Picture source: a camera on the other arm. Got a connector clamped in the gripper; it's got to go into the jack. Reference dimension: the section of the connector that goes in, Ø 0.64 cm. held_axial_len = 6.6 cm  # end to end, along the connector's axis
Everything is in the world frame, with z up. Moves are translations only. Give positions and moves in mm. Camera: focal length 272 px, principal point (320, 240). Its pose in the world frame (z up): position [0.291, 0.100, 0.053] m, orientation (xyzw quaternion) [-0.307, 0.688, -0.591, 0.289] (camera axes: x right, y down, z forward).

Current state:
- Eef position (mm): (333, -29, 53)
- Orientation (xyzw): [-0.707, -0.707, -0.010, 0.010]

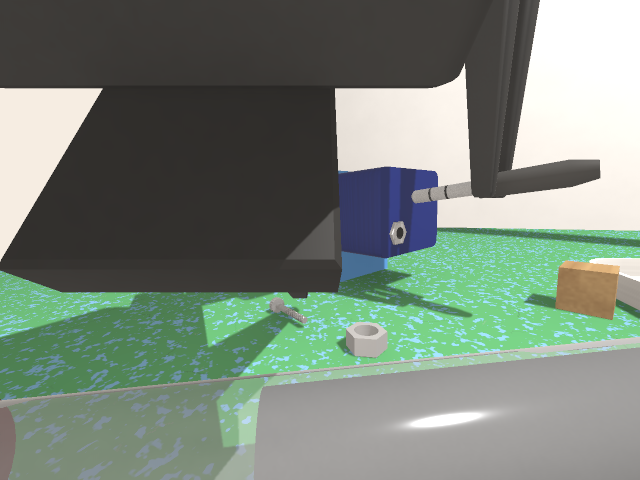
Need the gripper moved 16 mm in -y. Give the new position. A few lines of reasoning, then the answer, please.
Now at (333, -29, 53)
Move by (0, -16, 0)
x: 333 + 0 = 333
y: -29 - 16 = -45
z: 53 + 0 = 53
Final answer: (333, -45, 53)
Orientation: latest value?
[-0.707, -0.707, -0.010, 0.010]
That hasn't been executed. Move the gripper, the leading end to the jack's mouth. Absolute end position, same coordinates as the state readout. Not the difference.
(342, -30, 34)
